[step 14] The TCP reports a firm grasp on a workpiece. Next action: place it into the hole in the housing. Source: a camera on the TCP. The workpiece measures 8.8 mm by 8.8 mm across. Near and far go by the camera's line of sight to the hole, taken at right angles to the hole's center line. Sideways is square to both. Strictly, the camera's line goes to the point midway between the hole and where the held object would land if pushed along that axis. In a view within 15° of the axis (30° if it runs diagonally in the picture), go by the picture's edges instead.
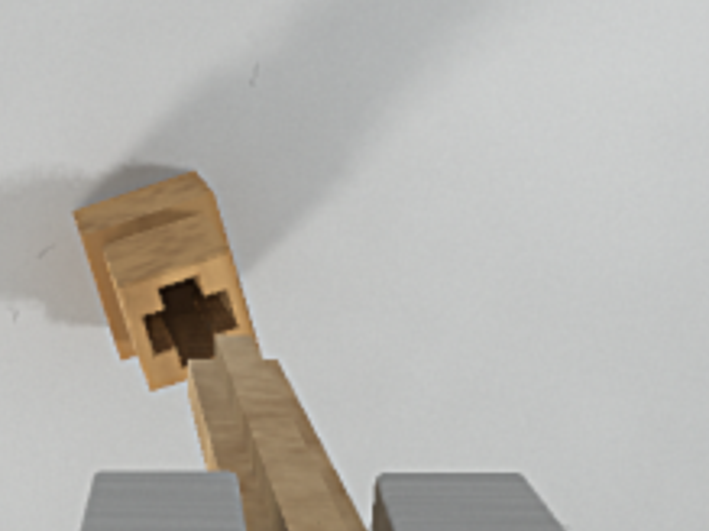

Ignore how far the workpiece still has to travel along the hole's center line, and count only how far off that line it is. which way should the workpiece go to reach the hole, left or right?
left
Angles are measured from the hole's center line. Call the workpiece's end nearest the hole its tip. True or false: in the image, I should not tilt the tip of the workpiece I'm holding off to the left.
False
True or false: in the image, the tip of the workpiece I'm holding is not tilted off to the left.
True
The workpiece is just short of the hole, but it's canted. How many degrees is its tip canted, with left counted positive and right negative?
-2°
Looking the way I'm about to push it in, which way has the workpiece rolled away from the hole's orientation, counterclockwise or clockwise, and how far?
Clockwise, 17°.
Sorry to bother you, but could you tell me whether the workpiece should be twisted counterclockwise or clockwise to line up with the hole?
Counterclockwise
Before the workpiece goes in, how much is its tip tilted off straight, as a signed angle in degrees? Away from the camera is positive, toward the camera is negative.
+6°
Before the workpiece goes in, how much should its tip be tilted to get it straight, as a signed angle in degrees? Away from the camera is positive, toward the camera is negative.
-6°
